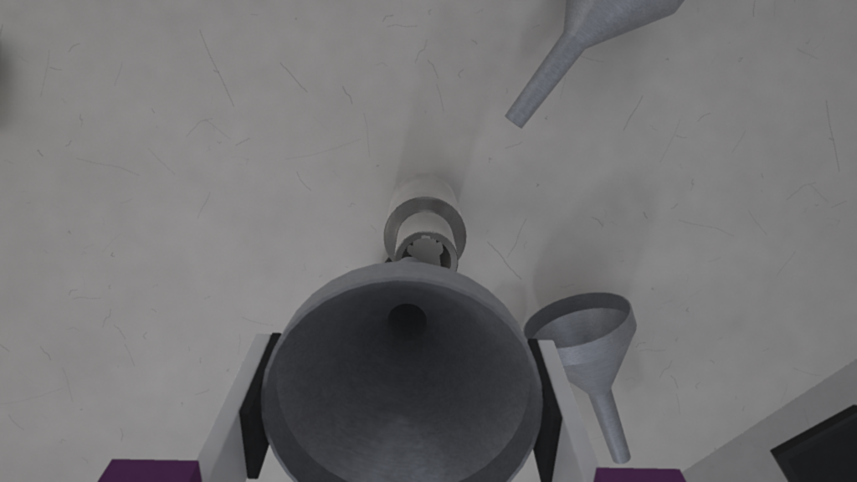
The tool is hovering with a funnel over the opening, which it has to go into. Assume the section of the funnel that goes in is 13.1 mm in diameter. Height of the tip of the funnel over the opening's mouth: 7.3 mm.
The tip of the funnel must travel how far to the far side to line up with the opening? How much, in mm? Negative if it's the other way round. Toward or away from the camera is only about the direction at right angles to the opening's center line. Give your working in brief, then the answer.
Tip at (409, 270), opening at (426, 262)
Gap along the axis ≈ 7.3 mm
Pushed straight in, it lands at (409, 264)
Its miss has a component of 2.1 px to the far side
Scale that way ≈ 2.54 px/mm
Offset = 2.1 / 2.54 = 0.8 mm
=> -0.8
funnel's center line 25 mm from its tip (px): (408, 295)
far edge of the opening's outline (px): (426, 285)
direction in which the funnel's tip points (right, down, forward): [-0.01, -0.26, 0.97]
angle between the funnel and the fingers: 9°
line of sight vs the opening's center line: 17°
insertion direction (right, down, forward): [-0.02, -0.26, 0.97]
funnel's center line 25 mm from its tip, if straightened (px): (408, 294)
